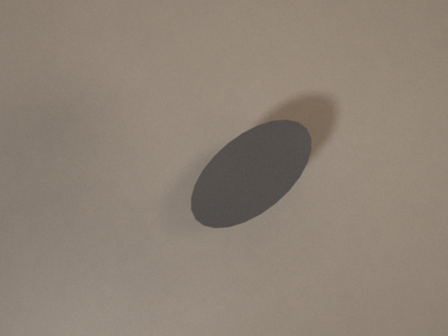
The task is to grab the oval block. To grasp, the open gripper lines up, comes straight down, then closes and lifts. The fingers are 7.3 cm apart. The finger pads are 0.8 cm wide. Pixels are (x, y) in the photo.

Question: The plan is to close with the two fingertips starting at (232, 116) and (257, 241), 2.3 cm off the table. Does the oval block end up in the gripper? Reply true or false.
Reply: true
